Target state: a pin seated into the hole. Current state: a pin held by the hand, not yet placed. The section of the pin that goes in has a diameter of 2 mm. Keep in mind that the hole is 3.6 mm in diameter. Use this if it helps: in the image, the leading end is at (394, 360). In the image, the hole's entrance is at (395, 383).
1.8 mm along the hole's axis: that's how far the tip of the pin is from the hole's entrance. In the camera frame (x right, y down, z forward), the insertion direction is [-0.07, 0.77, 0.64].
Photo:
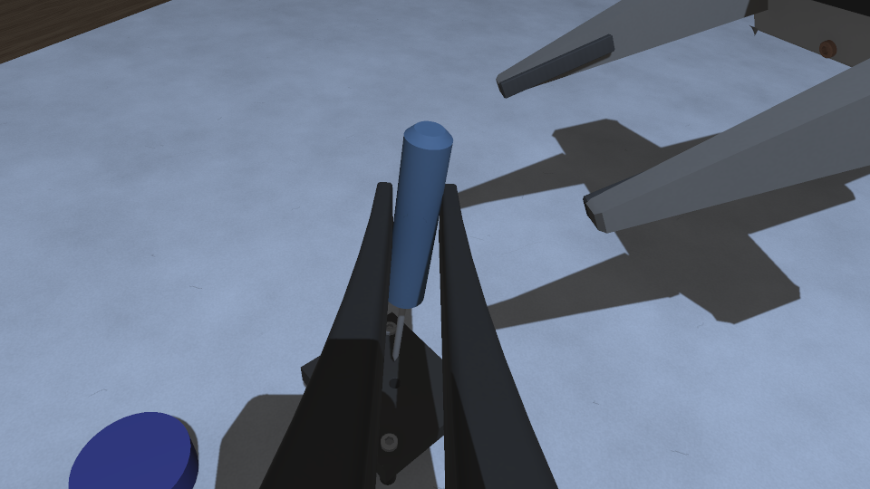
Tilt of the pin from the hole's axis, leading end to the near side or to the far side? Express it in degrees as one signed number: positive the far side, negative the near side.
-0.6

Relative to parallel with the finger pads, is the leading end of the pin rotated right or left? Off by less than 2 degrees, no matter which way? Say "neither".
Left

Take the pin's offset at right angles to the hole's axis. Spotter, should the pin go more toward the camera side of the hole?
Yes

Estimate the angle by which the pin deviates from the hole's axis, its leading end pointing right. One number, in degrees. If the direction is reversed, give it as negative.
-3.8

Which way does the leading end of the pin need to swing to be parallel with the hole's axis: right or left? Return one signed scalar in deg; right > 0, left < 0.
+3.8
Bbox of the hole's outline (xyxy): [389, 377, 401, 388]
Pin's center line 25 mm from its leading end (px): (403, 305)
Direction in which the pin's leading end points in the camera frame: [-0.13, 0.77, 0.63]
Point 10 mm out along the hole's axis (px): (395, 362)
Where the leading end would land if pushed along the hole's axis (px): (394, 364)
